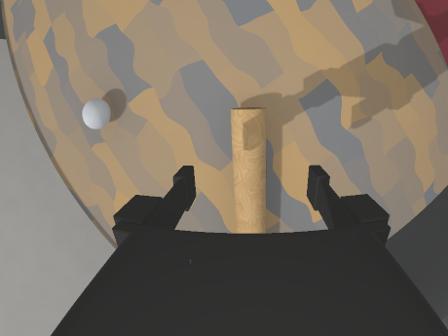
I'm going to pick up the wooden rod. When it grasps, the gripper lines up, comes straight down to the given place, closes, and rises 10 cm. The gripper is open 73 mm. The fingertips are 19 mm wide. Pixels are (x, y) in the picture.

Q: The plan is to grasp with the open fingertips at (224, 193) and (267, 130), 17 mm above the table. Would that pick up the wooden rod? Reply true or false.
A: false
